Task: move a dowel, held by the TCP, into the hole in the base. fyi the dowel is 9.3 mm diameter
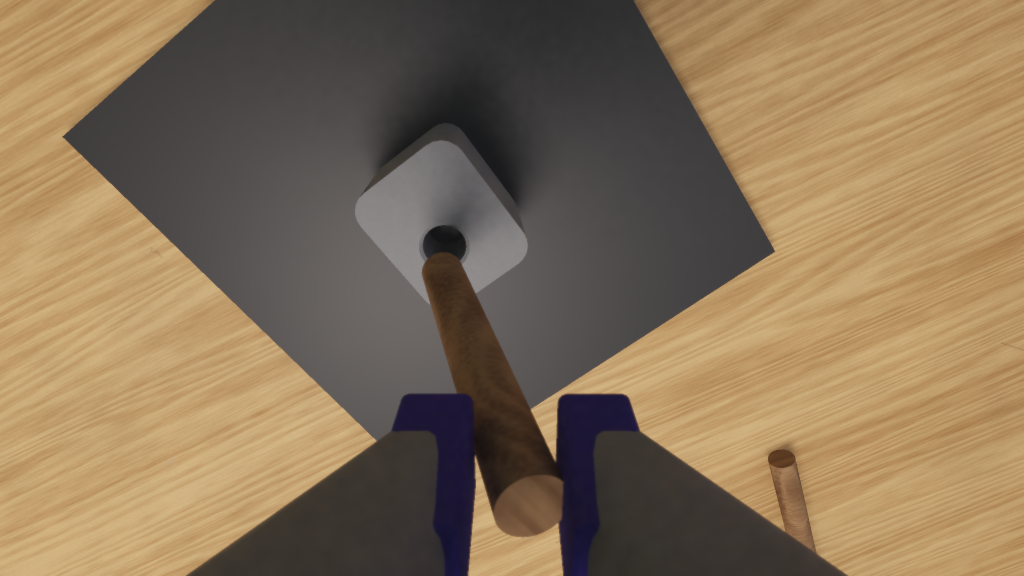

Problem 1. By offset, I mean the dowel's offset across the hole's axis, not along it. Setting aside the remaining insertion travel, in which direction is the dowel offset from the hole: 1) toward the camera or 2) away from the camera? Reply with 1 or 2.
2
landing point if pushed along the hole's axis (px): x=444, y=252
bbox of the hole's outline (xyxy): [422, 226, 466, 267]
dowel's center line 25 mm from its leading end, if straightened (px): x=437, y=320
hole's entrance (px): x=444, y=247
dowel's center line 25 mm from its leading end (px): x=461, y=321
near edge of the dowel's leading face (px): x=444, y=252
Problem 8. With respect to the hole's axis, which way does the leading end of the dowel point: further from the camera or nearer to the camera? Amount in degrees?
0°
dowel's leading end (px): x=442, y=271
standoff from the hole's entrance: 13 mm
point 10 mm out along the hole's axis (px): x=442, y=261
